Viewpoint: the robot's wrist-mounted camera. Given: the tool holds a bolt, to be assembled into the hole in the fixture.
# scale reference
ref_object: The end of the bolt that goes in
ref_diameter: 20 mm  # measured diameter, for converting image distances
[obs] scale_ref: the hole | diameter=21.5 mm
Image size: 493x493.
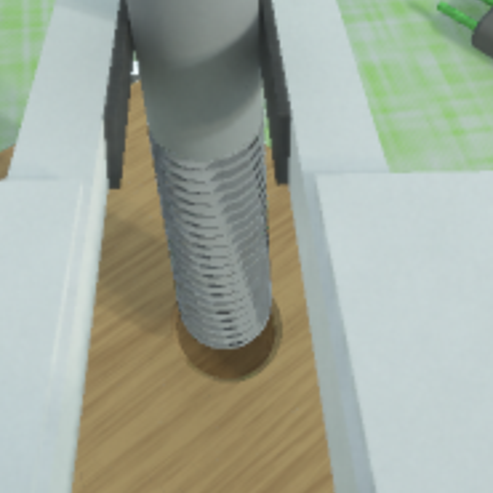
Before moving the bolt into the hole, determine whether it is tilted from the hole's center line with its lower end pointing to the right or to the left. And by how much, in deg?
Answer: 8° right
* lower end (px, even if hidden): (225, 302)
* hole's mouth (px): (226, 322)
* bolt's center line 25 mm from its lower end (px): (217, 235)
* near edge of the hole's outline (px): (218, 374)
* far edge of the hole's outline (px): (233, 275)
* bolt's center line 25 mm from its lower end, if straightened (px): (235, 236)
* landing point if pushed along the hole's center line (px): (222, 322)
